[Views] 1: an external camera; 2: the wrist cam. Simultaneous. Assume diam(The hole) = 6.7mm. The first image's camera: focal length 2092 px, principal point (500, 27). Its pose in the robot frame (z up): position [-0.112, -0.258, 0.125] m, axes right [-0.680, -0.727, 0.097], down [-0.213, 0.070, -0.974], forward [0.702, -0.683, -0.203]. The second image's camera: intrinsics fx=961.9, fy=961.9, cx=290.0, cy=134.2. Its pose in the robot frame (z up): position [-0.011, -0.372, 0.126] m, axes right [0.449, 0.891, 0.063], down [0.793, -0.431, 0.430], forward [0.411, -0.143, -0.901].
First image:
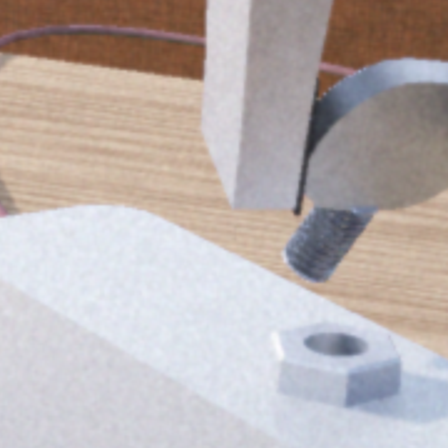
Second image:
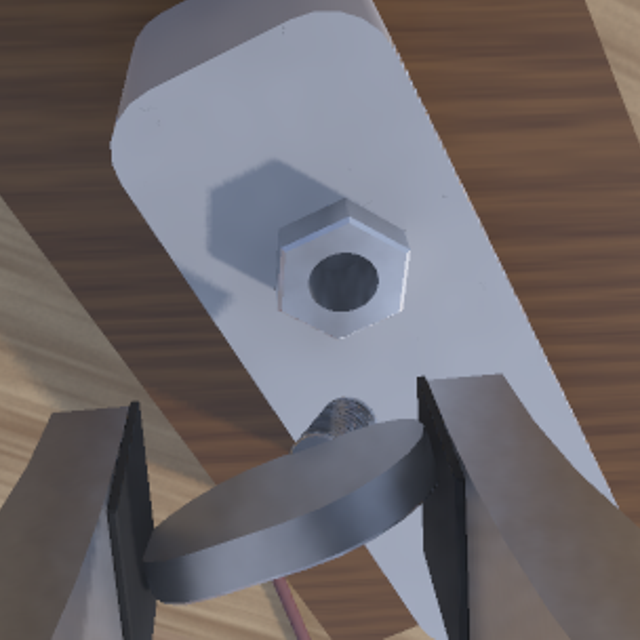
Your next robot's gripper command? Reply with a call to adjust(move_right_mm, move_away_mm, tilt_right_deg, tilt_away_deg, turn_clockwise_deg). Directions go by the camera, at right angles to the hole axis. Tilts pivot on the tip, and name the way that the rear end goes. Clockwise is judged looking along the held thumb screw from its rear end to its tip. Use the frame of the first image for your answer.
adjust(3.9, -13.8, -27, 16, 0)
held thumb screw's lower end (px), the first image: (305, 264)
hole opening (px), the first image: (336, 344)
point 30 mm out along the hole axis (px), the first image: (361, 51)
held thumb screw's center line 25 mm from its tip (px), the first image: (429, 90)
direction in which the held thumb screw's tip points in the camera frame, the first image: [-0.54, 0.75, 0.39]
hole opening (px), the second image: (343, 282)
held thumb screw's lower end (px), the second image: (350, 425)
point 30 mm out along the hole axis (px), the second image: (394, 539)
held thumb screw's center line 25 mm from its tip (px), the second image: (260, 545)
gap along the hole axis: 3 mm
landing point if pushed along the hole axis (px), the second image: (346, 401)
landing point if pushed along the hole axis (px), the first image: (302, 295)

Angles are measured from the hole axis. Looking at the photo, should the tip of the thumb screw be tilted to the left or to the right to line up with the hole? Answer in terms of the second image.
To the left.
